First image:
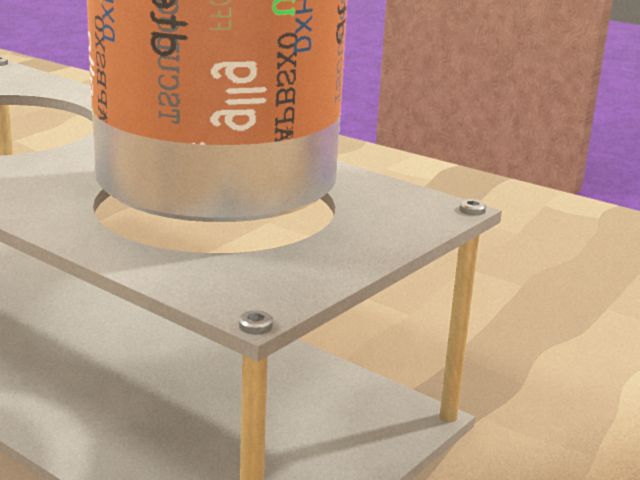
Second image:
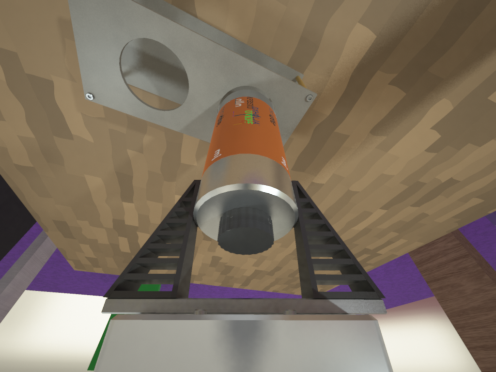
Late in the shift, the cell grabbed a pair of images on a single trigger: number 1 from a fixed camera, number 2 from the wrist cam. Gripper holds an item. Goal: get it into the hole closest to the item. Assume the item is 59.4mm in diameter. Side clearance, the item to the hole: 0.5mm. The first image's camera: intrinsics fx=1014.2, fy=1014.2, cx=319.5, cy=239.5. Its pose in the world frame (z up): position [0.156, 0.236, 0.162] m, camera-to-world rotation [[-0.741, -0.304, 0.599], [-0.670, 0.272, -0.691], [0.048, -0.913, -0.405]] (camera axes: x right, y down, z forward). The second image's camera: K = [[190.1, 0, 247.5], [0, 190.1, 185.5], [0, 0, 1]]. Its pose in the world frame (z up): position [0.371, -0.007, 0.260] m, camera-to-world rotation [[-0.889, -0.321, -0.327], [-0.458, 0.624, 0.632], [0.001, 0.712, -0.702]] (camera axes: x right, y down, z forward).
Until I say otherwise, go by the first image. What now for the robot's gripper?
It's lined up and straight, so guide it straight in.
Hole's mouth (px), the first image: [215, 202]
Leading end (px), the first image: [217, 178]
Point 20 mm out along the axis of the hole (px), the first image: [216, 126]
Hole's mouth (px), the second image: [246, 116]
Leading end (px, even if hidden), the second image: [246, 119]
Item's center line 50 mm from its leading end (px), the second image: [246, 146]
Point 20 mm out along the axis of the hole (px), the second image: [246, 125]
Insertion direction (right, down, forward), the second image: [0.00, -0.71, 0.70]
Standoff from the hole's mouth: 6.6 mm
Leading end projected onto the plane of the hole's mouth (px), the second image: [246, 116]
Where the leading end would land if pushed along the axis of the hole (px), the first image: [217, 203]
